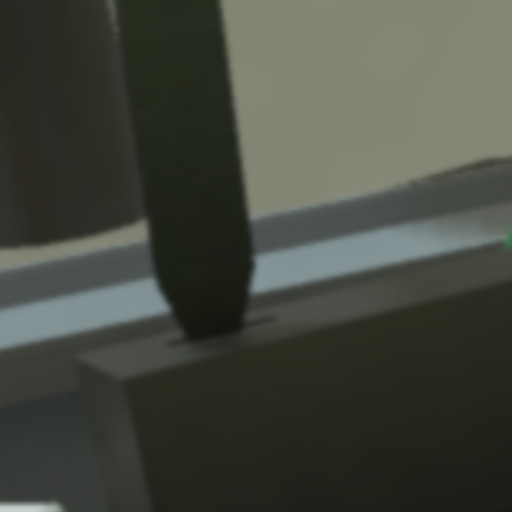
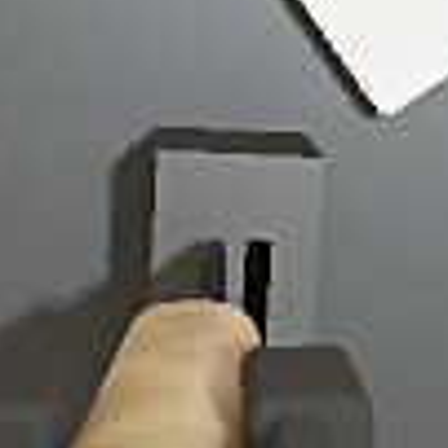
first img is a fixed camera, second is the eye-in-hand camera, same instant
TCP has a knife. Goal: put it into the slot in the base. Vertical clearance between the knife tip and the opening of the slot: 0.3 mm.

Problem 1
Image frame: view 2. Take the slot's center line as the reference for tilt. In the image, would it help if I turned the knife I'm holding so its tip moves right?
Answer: No

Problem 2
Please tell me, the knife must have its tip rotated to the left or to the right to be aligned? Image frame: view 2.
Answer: To the left.

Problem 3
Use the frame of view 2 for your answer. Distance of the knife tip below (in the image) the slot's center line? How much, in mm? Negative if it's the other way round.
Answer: -3

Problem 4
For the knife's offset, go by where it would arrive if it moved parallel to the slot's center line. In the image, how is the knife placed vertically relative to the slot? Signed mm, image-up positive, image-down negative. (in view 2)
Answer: +3 mm

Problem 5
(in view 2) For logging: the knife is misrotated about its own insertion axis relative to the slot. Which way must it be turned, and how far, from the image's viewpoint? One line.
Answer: clockwise 4 degrees

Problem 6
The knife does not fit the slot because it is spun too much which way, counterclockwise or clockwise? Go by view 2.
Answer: counterclockwise

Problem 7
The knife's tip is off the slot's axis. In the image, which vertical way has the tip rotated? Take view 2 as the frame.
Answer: Up

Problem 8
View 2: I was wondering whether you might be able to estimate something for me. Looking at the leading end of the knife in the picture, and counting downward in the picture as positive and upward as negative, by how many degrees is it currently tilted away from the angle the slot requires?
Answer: -2°

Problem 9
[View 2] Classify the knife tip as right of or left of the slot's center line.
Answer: left

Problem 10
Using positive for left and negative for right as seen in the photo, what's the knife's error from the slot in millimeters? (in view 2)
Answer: +4 mm
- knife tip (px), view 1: (215, 337)
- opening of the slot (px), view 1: (221, 331)
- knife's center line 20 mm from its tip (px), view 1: (192, 178)
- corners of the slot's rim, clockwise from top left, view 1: (162, 343), (270, 316), (280, 319), (171, 346)
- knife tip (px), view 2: (223, 280)
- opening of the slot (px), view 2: (255, 301)
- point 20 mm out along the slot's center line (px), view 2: (264, 332)
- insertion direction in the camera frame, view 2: [-0.01, -0.22, 0.98]
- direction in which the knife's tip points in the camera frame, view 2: [0.09, -0.24, 0.97]
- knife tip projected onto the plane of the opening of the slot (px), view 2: (222, 280)
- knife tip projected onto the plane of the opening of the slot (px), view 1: (215, 339)

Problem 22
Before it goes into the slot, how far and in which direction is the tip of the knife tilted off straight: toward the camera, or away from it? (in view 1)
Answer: 5° away from the camera

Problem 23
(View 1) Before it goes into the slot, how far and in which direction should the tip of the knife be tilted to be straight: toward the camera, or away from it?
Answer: 5° toward the camera

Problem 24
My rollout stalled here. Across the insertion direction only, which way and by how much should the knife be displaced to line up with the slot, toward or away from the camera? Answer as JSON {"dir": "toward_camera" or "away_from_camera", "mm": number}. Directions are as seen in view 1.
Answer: {"dir": "away_from_camera", "mm": 5}

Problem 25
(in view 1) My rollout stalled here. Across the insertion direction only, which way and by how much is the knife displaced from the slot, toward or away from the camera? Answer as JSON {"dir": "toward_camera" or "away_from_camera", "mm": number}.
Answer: {"dir": "toward_camera", "mm": 5}
